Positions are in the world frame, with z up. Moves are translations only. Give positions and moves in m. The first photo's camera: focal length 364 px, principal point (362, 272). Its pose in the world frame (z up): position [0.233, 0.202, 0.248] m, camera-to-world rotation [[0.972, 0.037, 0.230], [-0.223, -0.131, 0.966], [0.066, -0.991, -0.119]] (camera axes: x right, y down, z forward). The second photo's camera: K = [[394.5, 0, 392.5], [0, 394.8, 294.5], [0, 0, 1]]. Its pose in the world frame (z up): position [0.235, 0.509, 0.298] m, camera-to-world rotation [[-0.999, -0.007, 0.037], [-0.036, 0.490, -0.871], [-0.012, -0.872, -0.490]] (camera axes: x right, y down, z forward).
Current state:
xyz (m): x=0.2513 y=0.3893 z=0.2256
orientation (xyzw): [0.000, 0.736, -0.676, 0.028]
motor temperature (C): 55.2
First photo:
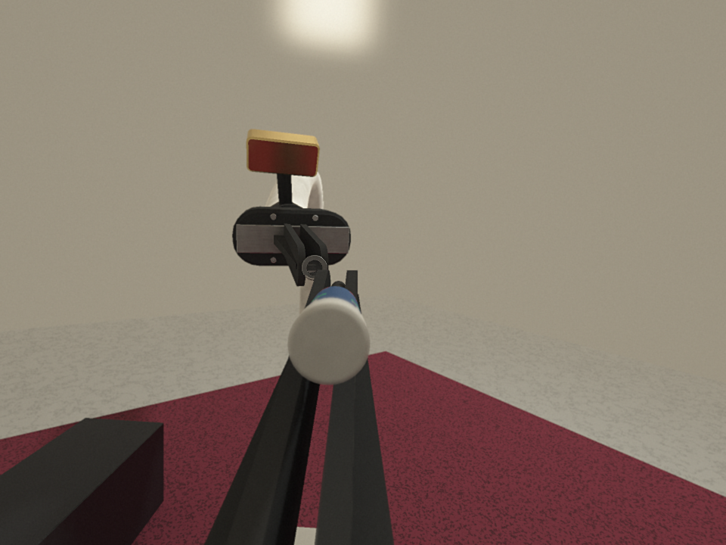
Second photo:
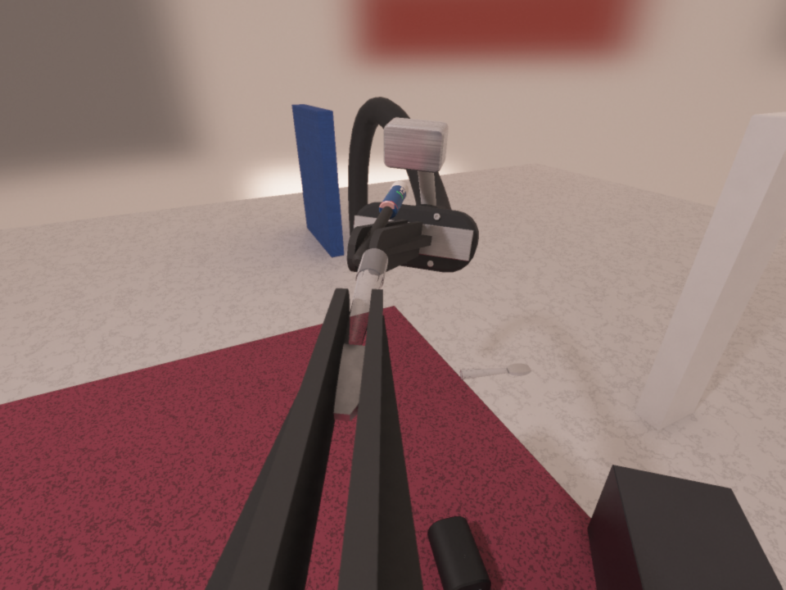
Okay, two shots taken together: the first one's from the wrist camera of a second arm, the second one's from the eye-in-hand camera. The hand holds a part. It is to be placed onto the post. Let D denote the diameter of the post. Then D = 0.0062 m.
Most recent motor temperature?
55.2 C
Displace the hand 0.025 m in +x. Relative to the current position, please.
x=0.0250 y=0.0000 z=0.0000
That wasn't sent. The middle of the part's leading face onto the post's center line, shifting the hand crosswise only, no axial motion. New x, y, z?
x=0.2618 y=0.3868 z=0.2182
